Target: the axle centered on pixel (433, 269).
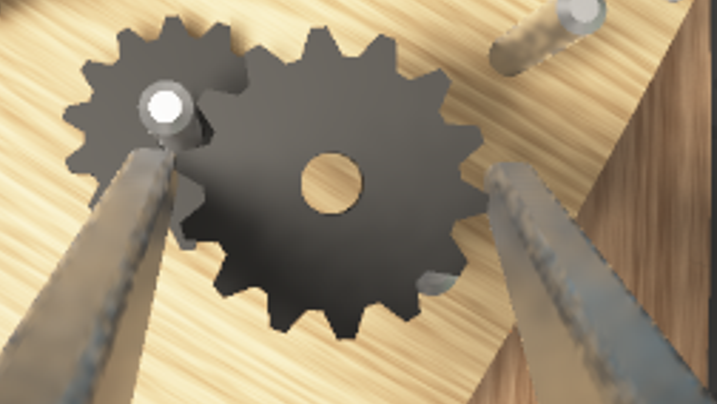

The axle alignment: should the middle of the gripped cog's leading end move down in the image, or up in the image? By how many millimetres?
Down, 12.9 mm
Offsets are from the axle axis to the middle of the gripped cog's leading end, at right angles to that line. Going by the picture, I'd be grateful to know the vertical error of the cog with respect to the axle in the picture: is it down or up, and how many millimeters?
Up, 12.9 mm
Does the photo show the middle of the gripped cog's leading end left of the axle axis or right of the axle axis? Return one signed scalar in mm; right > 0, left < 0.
-15.7
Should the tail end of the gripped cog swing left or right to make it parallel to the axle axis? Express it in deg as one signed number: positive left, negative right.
-2
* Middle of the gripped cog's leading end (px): [330, 183]
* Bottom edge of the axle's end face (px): [434, 284]
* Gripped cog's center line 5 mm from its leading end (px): [332, 183]
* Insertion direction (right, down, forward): [-0.06, 0.16, 0.99]
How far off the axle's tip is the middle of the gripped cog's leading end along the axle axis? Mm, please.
Can't tell exactly when looking along the axis: roughly 0 to 17 mm. A look from the side would help.
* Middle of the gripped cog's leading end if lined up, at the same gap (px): [436, 269]
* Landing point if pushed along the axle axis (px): [329, 183]
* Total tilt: 3°
